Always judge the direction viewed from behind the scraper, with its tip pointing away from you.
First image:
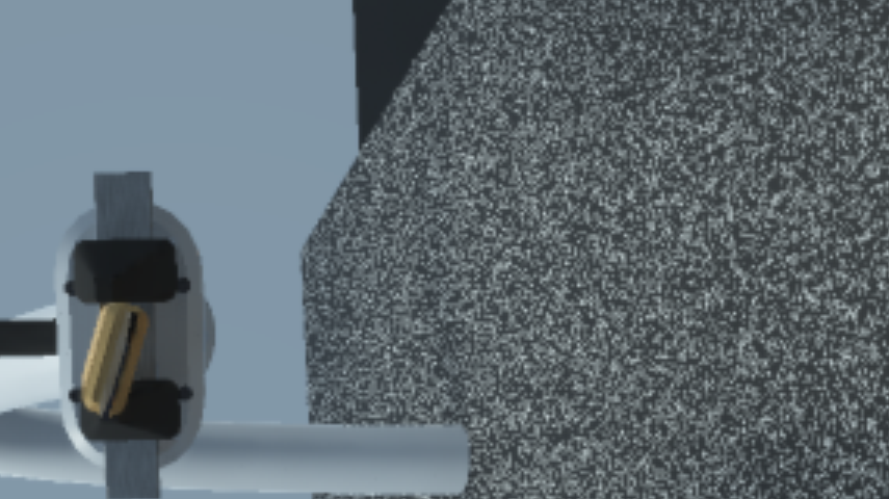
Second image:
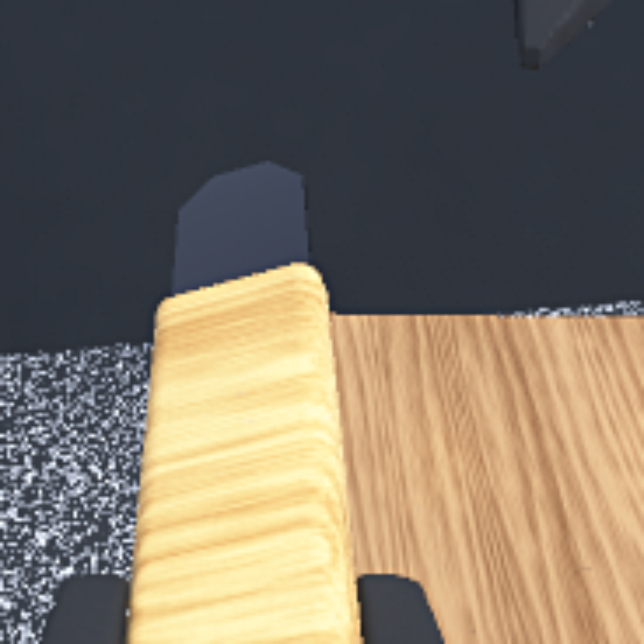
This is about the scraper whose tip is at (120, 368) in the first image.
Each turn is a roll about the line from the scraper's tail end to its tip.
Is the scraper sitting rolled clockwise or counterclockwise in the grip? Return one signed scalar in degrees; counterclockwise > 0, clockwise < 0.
+18
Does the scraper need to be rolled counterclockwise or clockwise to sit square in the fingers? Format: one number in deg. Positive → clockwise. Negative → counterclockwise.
+18
